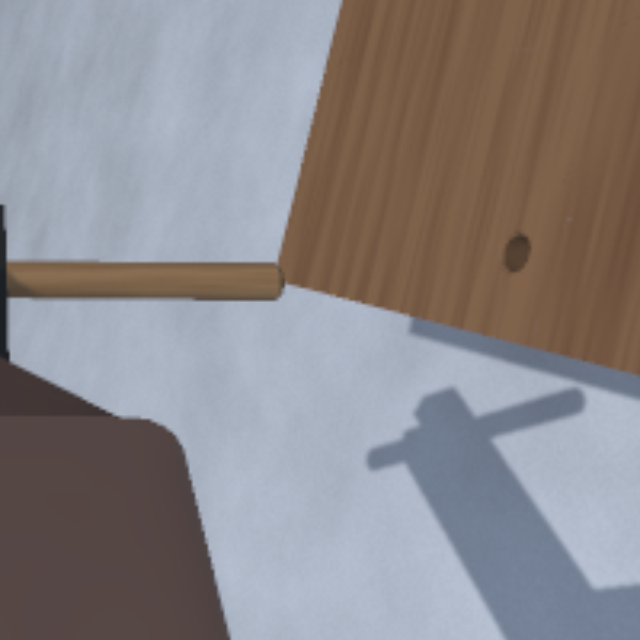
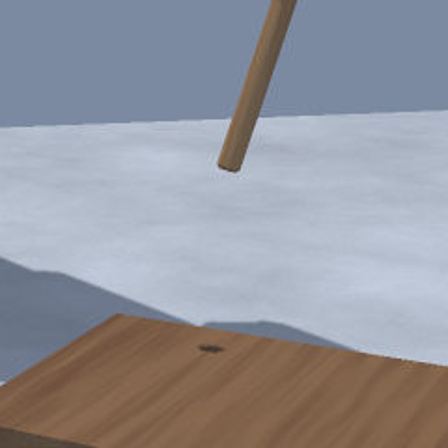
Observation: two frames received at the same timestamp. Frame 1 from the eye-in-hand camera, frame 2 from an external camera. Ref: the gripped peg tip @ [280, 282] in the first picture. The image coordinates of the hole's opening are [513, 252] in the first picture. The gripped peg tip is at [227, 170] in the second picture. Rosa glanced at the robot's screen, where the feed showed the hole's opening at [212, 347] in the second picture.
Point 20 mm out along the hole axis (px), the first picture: [369, 212]
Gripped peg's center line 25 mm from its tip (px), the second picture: [272, 37]
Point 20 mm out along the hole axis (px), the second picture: [216, 239]
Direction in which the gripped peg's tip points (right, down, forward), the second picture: [-0.28, 0.95, 0.14]
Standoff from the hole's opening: 30.3 mm
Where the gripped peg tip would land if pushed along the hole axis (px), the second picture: [220, 329]
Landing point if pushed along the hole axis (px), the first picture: [507, 340]
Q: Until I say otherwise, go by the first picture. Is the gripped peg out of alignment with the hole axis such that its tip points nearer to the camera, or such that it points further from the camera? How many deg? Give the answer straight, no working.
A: Nearer, 11.3°
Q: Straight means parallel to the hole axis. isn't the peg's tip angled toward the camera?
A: yes
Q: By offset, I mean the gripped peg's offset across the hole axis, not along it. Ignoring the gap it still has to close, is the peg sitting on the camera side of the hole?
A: Yes
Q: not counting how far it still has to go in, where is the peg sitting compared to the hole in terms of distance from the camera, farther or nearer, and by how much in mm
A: nearer, 2.9 mm
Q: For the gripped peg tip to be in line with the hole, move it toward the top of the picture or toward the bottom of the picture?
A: Up
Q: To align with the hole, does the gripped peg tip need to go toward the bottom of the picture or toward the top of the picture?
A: Up
